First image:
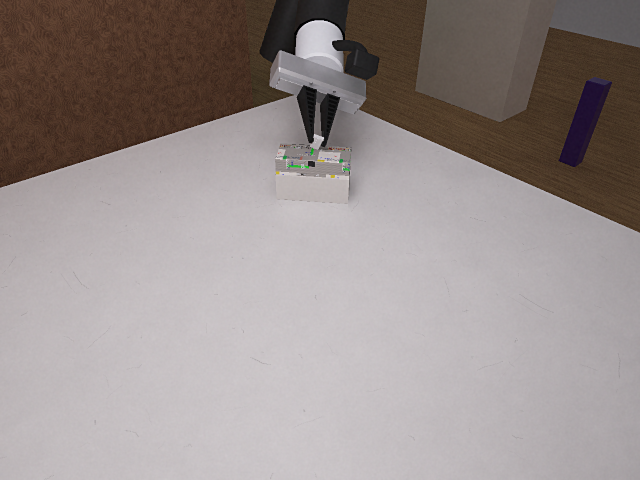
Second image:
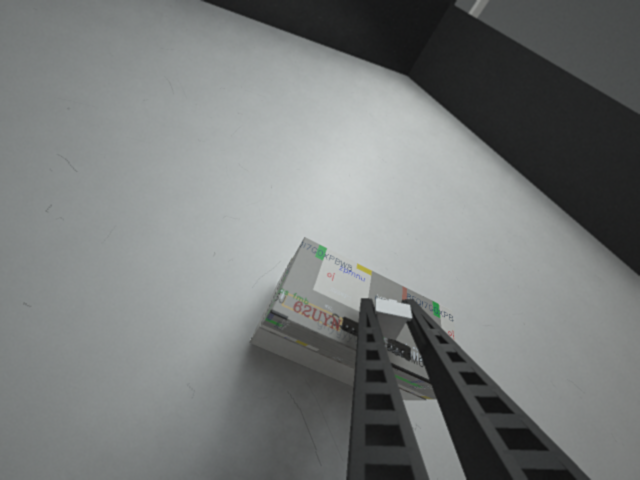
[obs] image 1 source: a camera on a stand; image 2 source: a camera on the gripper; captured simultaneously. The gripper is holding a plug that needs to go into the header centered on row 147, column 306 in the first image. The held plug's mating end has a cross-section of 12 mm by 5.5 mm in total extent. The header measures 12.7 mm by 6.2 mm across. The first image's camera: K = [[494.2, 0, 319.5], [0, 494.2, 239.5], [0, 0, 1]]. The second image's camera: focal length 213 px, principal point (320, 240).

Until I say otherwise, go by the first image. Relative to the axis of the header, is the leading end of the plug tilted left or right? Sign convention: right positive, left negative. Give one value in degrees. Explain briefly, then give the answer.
Leading end at (314, 147)
10 mm back along its center line: (316, 141)
If it were straight, that would be at (314, 140)
The difference has a component of 2.6 px right
At about 0.76 px/mm, that's 2.6 / 0.76 = 3.4 mm
Its tail end leans asin(3.4 / 10) = 20° that way, so its leading end points left
=> -20
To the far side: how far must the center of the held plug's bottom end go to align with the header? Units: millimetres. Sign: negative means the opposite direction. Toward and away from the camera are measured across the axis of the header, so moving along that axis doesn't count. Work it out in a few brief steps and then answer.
The first image: leading end at (314, 147), header at (306, 147)
The second image: leading end at (382, 331), header at (399, 348)
Let g be the gap along the axis, d the offset away from the first image's camera, and s the offset to the right in the first image
s ≈ 10.8 mm
In the first image it looks 0.5 mm out along the axis: 0.89 g + 0.46 d = 0.5
In the second image it looks -8.0 mm across the axis (down is positive): 0.92 d - 0.4 s = -8.0
Solving: g = 2.6 mm, d = -4.0 mm
=> +4.0
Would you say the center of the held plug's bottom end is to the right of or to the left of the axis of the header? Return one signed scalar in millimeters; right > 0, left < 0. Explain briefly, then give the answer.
Leading end at (314, 147), header at (306, 147)
Gap along the axis ≈ 2.7 mm
Pushed straight in, it lands at (314, 149)
Its miss has a component of 8.2 px right
Scale that way ≈ 0.75 px/mm
Offset = 8.2 / 0.75 = 10.9 mm
=> +10.9
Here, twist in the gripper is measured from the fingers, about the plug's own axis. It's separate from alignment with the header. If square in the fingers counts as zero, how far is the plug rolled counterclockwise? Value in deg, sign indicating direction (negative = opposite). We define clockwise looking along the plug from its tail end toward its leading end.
-10
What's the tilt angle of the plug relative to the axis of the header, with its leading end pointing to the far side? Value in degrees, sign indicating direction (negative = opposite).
+13
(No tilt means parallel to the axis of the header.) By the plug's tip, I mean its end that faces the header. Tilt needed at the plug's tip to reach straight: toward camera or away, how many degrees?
Toward, 13°
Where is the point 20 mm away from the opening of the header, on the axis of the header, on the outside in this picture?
(305, 133)
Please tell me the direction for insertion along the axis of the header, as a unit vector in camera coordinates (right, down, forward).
[-0.01, 0.79, 0.61]
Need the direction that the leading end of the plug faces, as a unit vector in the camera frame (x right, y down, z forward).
[-0.35, 0.59, 0.72]
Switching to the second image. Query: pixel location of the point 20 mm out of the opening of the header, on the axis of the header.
(433, 339)
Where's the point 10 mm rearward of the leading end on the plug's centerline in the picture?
(388, 319)
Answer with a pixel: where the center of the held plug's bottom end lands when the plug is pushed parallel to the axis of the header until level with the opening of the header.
(378, 332)
